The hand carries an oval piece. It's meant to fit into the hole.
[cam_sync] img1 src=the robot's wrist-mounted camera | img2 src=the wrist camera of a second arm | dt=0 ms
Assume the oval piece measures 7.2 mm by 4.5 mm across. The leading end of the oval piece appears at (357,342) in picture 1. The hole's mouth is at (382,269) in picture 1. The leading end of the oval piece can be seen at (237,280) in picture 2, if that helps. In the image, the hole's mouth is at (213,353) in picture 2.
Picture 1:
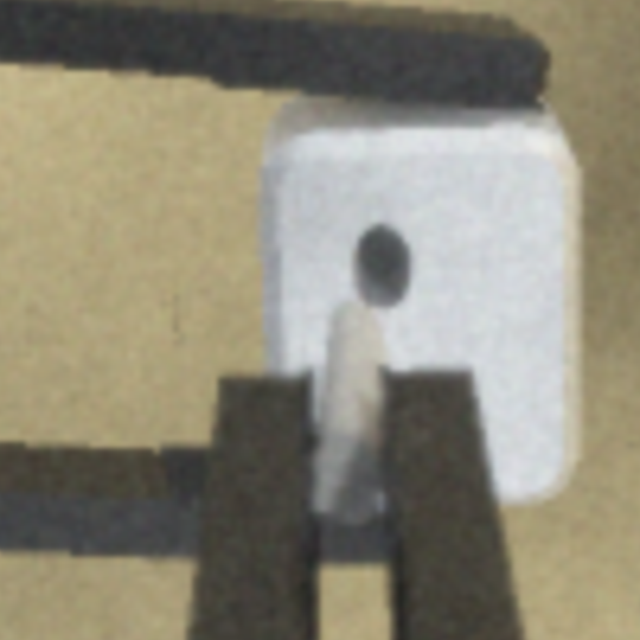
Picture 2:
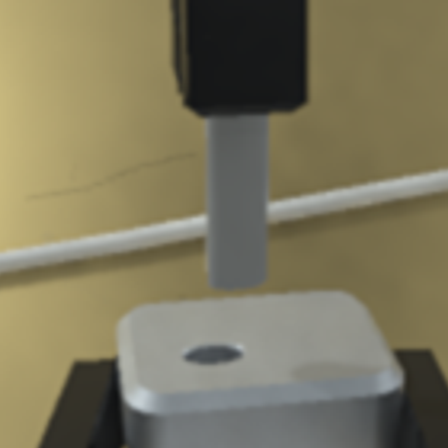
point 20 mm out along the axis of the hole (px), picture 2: (210,201)
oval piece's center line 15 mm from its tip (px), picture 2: (237,161)
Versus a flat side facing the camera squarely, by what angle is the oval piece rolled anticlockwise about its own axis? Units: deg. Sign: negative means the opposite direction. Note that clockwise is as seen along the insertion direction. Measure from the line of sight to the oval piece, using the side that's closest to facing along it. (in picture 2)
17
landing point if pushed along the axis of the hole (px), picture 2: (238,361)
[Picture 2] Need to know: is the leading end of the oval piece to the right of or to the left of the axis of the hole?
right
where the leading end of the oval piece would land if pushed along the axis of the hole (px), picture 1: (355,300)
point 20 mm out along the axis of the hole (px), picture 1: (389,347)
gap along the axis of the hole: 0.011 m
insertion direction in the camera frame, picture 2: [0.01, 0.90, 0.44]
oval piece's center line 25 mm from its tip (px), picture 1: (348,464)
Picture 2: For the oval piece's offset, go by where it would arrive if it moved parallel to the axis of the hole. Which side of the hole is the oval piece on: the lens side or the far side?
the lens side
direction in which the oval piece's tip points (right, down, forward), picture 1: [0.02, -0.30, 0.95]
